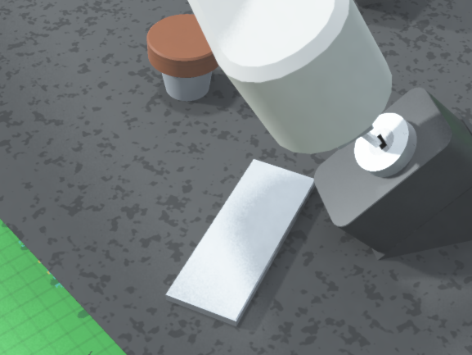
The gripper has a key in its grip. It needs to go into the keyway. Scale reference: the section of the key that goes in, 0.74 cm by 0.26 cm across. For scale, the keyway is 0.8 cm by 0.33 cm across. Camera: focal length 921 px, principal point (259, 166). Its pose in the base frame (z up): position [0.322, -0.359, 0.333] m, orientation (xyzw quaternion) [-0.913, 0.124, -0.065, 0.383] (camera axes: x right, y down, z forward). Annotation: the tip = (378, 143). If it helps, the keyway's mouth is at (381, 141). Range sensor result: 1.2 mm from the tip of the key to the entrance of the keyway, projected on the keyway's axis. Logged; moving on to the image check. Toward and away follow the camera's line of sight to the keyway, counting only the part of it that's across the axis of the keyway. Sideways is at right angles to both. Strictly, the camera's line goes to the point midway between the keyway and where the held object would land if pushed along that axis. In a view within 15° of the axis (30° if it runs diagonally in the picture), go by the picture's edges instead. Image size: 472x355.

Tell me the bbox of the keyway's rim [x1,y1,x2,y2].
[374, 133, 387, 150]
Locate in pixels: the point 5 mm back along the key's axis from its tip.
(372, 138)
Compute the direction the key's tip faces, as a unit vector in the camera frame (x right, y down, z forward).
[0.64, 0.40, 0.66]
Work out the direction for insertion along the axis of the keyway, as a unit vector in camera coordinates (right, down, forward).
[0.64, 0.40, 0.66]
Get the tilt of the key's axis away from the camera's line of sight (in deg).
44°
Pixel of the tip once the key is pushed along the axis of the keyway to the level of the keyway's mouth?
(380, 144)
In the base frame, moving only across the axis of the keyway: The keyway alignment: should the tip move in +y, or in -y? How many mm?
+y, 1.1 mm
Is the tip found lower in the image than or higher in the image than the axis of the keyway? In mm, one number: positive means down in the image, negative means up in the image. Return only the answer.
1.3
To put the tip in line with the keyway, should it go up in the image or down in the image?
Up
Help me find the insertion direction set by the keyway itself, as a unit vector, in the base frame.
[0.68, 0.00, -0.73]
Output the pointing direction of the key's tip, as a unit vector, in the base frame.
[0.68, 0.00, -0.73]
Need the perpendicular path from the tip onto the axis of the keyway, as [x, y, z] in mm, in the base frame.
[0.7, 1.1, 0.7]
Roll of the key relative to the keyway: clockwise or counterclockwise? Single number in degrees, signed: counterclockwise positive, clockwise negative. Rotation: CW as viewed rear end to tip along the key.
2
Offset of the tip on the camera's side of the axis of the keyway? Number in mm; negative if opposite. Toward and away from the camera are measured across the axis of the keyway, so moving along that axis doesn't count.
0.8
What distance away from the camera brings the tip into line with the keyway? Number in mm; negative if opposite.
0.8
